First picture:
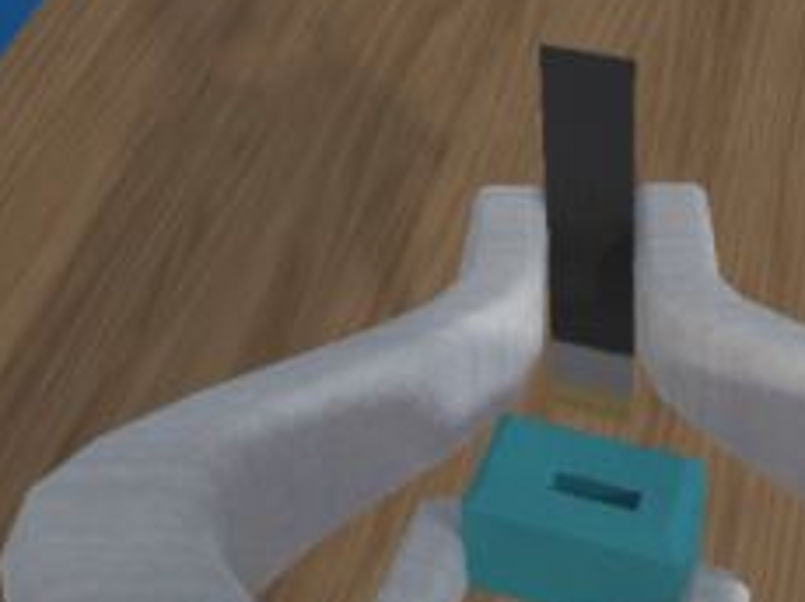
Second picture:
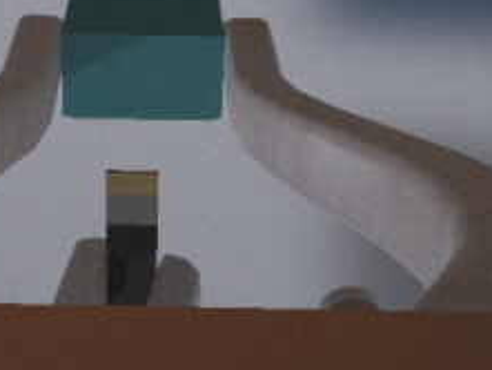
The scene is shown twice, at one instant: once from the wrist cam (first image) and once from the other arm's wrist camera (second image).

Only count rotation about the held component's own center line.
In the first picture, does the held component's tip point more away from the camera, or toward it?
Away

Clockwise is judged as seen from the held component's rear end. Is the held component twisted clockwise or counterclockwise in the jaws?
Clockwise
